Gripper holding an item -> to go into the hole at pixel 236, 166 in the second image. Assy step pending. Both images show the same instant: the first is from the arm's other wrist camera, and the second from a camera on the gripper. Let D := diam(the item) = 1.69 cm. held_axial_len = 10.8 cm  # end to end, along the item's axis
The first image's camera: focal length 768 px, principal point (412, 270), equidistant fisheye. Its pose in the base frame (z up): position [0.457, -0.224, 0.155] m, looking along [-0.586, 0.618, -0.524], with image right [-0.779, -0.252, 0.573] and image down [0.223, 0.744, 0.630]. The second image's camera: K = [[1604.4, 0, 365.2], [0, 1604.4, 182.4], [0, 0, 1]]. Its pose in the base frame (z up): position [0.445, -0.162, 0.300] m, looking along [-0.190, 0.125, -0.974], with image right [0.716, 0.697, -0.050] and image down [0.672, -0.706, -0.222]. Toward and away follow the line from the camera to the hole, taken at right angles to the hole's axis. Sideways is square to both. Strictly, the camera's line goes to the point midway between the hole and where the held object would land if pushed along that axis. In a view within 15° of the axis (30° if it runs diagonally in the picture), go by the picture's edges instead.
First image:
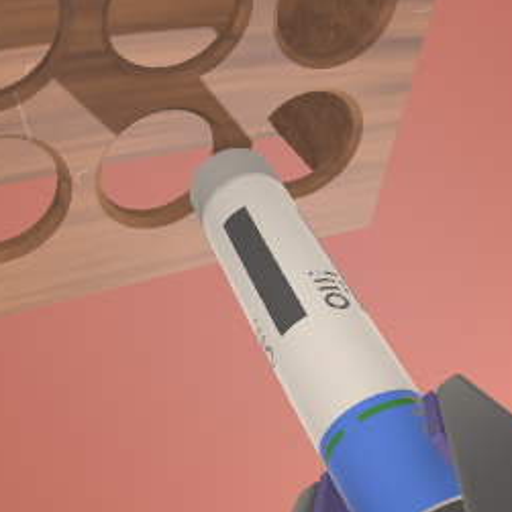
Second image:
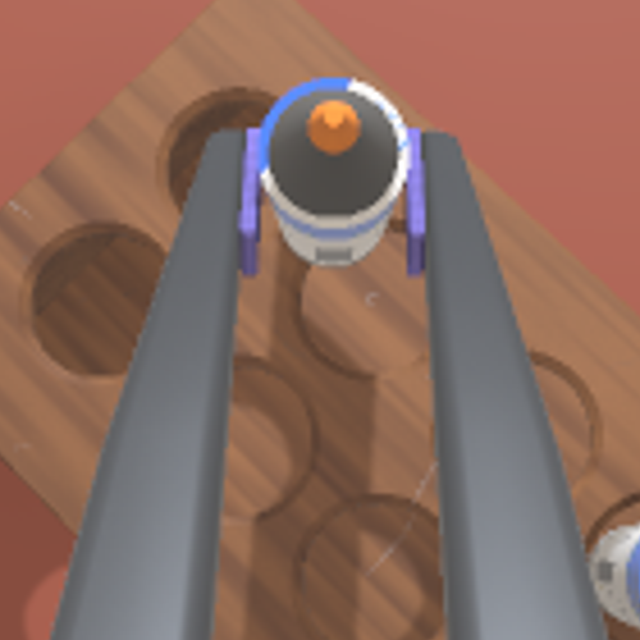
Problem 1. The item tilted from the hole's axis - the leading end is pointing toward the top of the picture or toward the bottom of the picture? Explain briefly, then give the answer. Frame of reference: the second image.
Leading end at (333, 216)
50 mm back along its center line: (333, 183)
If it were straight, that would be at (306, 139)
The difference has a component of 43.7 px toward the bottom of the picture
At about 7.48 px/mm, that's 43.7 / 7.48 = 5.8 mm
Its tail end leans asin(5.8 / 50) = 7° that way, so its leading end points toward the top of the picture
Answer: up
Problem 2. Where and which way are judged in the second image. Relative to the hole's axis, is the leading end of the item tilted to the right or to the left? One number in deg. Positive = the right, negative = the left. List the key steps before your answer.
Leading end at (333, 216)
50 mm back along its center line: (333, 183)
If it were straight, that would be at (306, 139)
The difference has a component of 27.1 px to the right
At about 7.67 px/mm, that's 27.1 / 7.67 = 3.5 mm
Its tail end leans asin(3.5 / 50) = 4° that way, so its leading end points to the left
Answer: -4
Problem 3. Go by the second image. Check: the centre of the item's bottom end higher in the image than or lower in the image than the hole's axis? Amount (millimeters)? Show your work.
Leading end at (333, 216), hole at (236, 166)
Gap along the axis ≈ 1.2 mm
Pushed straight in, it lands at (333, 217)
Its miss has a component of 52.2 px toward the bottom of the picture
Scale that way ≈ 6.02 px/mm
Offset = 52.2 / 6.02 = 8.7 mm
Answer: 8.7 mm lower
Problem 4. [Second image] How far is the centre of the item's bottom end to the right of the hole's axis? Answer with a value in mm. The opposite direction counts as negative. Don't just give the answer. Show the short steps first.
Leading end at (333, 216), hole at (236, 166)
Gap along the axis ≈ 1.2 mm
Pushed straight in, it lands at (333, 217)
Its miss has a component of 97.4 px to the right
Scale that way ≈ 6.14 px/mm
Offset = 97.4 / 6.14 = 15.9 mm
Answer: 15.9
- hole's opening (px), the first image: (307, 145)
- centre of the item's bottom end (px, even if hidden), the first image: (229, 182)
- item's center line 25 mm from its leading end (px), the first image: (274, 262)
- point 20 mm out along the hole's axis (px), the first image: (359, 202)
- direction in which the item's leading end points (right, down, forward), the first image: [-0.47, -0.63, 0.62]
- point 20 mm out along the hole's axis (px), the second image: (219, 136)
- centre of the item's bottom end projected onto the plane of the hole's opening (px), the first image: (226, 179)
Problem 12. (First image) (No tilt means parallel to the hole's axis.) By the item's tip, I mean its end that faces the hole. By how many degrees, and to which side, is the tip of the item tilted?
5° to the right
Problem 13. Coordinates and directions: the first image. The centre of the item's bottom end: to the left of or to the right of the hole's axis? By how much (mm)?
16.5 mm left
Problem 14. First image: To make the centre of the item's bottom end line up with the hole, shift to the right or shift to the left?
right
